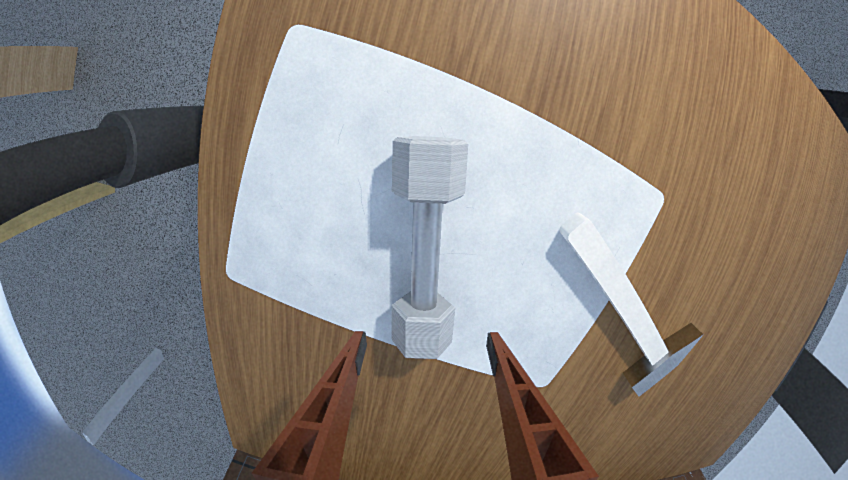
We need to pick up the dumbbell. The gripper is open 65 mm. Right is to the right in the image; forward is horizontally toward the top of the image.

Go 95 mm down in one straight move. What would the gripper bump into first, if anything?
Nothing
